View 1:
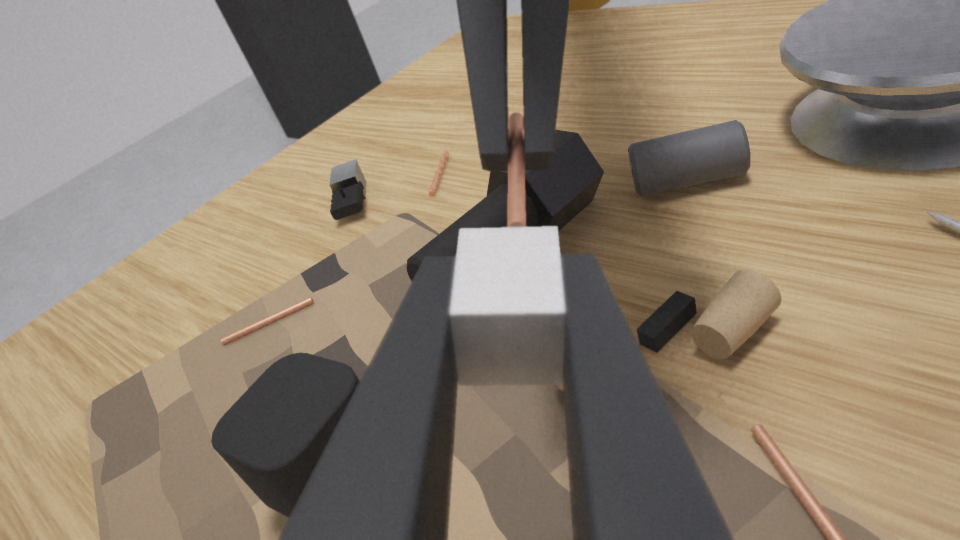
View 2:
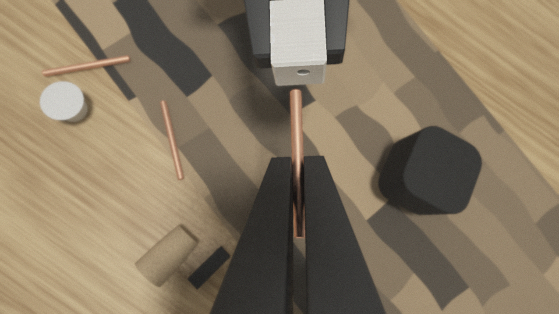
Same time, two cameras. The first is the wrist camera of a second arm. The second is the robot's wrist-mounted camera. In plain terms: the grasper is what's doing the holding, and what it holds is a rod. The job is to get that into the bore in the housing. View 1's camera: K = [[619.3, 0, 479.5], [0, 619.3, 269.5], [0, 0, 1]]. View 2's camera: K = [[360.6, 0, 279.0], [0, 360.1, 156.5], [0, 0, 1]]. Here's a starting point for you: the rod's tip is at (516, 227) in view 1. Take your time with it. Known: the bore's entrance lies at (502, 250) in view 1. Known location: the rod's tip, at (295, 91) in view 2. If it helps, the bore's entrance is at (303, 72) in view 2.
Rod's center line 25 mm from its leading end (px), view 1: (516, 168)
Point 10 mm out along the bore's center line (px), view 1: (503, 222)
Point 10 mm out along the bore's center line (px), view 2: (304, 98)
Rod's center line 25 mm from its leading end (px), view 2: (297, 158)
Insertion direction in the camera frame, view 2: [-0.02, -0.98, 0.20]
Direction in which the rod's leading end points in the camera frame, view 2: [-0.02, -0.98, 0.20]
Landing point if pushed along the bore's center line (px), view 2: (295, 72)
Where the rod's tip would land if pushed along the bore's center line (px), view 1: (516, 248)
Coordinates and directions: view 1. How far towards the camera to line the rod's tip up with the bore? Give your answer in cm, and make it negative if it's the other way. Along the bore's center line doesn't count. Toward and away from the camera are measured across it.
0.0
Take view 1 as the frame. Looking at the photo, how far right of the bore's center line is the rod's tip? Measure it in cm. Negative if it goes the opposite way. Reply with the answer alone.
0.3
